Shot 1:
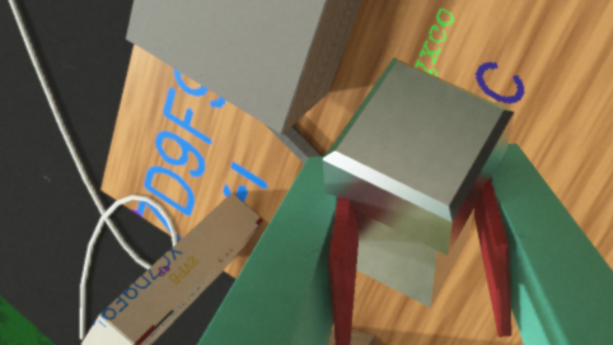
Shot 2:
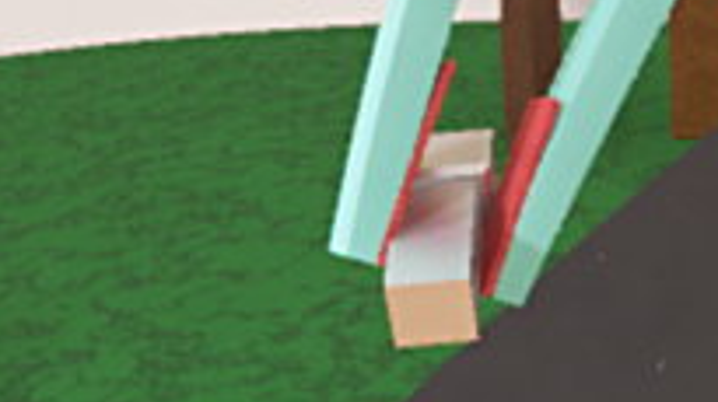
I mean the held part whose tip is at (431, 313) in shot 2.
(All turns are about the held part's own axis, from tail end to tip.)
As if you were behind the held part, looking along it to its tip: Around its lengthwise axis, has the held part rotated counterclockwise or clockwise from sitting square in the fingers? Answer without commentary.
clockwise
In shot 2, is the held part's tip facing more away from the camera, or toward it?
toward
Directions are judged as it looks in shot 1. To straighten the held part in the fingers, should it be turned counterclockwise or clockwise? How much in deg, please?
counterclockwise, 31 degrees
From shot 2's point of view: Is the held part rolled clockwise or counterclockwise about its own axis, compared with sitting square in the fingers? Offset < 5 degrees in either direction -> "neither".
counterclockwise
